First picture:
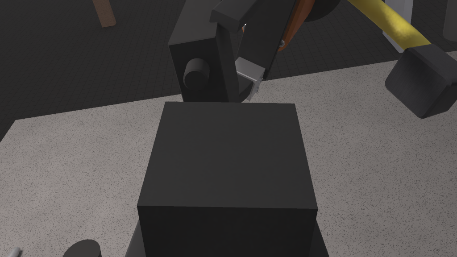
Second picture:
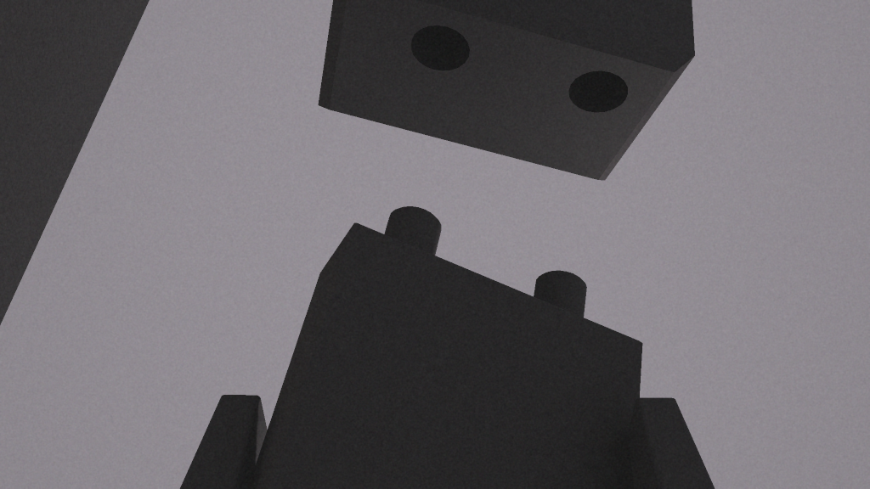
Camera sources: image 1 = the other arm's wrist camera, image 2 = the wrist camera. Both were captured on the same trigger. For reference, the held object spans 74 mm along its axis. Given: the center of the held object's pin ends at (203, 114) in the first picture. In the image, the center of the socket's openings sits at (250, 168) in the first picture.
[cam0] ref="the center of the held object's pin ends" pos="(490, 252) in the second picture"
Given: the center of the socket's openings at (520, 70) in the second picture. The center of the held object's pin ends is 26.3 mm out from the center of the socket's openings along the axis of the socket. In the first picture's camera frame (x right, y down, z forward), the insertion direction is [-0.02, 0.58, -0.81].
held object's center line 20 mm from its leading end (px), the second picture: (470, 357)
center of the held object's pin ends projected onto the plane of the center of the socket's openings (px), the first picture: (198, 161)

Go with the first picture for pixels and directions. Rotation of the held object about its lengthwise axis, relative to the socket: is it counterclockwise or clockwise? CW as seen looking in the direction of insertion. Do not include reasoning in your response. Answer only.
clockwise

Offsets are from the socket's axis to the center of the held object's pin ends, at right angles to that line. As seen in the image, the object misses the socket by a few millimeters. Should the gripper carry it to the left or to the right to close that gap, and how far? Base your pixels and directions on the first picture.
To the right, 16.8 mm

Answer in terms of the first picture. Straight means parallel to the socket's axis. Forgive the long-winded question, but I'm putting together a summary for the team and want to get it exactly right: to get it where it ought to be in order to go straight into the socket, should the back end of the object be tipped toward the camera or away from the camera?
Toward

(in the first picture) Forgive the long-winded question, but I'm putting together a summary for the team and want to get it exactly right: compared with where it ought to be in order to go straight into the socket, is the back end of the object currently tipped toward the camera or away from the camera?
Away
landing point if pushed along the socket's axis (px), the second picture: (504, 135)
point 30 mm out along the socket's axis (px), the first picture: (248, 115)
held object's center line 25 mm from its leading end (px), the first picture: (208, 85)

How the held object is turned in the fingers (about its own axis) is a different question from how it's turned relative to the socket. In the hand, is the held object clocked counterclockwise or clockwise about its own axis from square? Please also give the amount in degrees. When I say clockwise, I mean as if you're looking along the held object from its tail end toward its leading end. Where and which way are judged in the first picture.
25 degrees clockwise

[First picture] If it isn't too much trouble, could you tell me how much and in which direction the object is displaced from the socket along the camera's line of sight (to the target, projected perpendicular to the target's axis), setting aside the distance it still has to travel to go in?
2.1 mm toward the camera

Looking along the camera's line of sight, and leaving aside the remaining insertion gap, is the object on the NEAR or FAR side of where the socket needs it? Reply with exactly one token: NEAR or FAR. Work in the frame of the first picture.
NEAR
